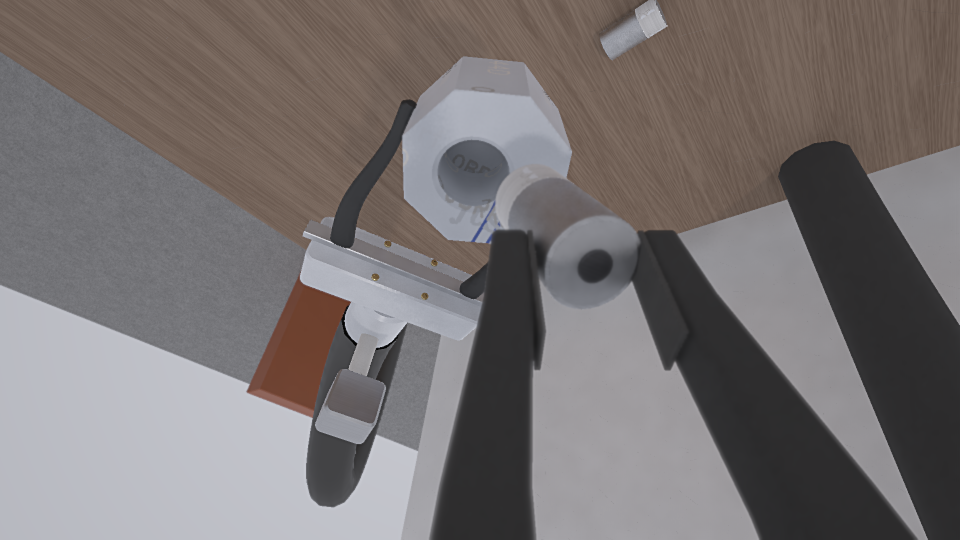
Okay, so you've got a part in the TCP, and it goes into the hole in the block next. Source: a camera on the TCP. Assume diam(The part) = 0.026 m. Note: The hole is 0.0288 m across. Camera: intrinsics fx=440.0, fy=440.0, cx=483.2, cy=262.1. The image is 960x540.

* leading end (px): (531, 200)
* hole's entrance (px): (473, 176)
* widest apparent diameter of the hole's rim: 73 px
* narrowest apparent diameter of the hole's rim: 66 px
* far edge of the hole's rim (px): (475, 208)
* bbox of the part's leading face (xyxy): [495, 163, 566, 235]
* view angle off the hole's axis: 27°
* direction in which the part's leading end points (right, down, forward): [-0.22, -0.44, 0.87]
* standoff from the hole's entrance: 24 mm
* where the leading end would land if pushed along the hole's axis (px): (527, 170)
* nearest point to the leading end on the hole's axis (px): (470, 207)
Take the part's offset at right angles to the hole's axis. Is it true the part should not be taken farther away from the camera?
No
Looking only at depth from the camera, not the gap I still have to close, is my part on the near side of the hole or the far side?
It's on the near side.
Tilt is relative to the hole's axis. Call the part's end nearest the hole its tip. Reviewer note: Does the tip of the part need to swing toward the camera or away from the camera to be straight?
The tip needs to swing 10° toward the camera.
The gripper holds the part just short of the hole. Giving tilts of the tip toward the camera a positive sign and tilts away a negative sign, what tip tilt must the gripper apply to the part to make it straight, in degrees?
+10°
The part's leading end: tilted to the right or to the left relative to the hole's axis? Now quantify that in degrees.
left, 14°
